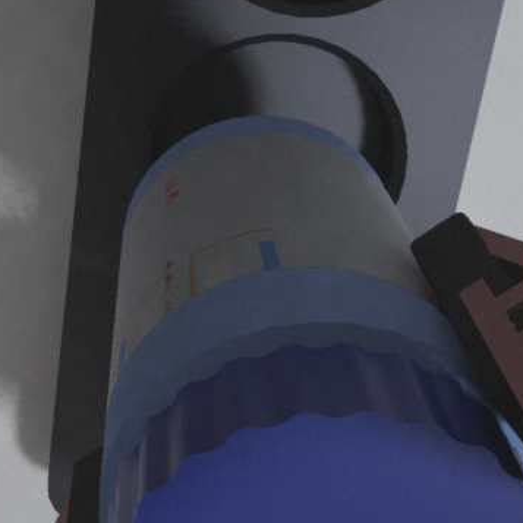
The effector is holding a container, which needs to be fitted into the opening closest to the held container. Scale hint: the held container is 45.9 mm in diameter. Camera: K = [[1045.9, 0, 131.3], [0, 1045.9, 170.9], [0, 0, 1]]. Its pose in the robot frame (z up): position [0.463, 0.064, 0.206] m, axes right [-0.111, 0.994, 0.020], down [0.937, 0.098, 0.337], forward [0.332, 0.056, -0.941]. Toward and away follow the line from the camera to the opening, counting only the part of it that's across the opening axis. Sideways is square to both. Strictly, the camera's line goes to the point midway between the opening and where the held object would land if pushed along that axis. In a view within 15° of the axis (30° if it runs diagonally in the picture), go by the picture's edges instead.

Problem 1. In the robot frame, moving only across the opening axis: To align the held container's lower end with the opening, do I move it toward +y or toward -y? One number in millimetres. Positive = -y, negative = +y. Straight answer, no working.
-5.7
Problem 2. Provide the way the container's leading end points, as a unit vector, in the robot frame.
[-0.01, 0.05, -1.00]
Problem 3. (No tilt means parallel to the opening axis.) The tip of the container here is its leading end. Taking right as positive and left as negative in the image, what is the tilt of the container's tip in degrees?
3°
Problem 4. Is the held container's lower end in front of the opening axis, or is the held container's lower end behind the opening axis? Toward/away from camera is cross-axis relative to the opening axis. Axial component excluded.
behind
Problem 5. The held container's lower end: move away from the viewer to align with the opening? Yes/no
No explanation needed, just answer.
no
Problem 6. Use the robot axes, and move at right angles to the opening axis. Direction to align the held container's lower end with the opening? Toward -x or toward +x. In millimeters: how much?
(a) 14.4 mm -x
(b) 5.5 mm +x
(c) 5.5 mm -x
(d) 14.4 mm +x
c
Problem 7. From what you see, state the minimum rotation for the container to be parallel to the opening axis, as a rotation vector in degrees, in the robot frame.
[-3, -1, 0]
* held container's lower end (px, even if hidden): [257, 240]
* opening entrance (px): [273, 165]
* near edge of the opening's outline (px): [231, 53]
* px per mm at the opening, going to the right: 5.3
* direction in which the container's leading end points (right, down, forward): [0.03, -0.34, 0.94]
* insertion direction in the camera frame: [-0.02, -0.34, 0.94]
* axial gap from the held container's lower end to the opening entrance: 24.8 mm
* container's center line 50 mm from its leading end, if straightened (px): [310, 398]
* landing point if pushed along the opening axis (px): [240, 189]
